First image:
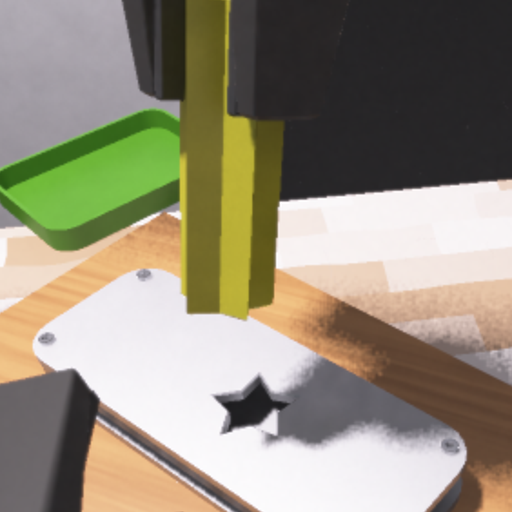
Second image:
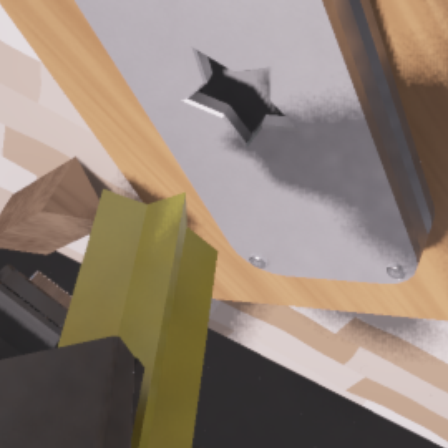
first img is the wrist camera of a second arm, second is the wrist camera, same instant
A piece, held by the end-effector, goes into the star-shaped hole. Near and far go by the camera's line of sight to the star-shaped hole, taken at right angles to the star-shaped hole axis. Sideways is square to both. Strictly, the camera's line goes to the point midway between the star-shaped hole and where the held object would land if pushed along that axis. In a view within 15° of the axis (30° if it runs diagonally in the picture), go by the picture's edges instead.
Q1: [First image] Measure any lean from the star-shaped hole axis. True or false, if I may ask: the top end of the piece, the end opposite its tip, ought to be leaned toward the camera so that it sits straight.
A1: True
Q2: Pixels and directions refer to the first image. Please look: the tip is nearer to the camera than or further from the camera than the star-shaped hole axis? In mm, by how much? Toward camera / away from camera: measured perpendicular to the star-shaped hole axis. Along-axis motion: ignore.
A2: 0 mm
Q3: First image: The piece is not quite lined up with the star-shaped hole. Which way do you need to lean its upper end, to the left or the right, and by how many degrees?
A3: To the left, 12°
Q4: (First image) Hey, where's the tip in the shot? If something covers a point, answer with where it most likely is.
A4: (224, 305)
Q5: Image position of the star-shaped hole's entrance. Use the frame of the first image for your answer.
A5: (253, 406)
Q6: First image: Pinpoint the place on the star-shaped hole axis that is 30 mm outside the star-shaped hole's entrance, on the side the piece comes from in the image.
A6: (235, 308)
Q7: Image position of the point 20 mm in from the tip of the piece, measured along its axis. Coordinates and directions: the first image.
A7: (226, 206)
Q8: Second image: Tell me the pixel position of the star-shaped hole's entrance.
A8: (238, 100)
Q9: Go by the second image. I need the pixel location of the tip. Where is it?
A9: (153, 231)
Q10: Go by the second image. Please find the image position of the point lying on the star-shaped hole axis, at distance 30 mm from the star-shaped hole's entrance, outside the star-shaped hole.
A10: (169, 232)
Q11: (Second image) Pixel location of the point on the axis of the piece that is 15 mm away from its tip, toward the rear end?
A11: (139, 298)
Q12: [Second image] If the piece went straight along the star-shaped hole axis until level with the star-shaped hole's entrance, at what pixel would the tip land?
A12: (227, 94)
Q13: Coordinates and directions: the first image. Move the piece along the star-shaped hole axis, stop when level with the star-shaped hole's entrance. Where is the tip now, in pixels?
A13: (245, 407)
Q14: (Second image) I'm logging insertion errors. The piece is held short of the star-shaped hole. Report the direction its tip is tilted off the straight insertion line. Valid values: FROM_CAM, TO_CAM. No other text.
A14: FROM_CAM
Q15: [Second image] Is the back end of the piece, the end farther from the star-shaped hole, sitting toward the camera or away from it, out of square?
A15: Toward the camera
